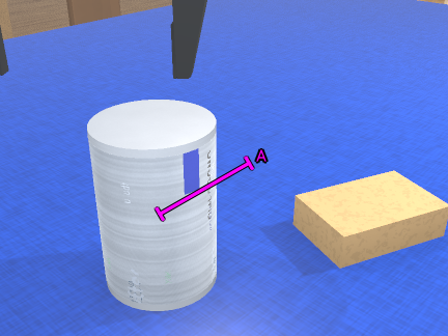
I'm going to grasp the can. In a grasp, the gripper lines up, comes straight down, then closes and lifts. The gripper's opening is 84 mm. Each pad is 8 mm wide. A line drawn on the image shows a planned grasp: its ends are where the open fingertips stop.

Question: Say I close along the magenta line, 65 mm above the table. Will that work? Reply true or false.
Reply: false
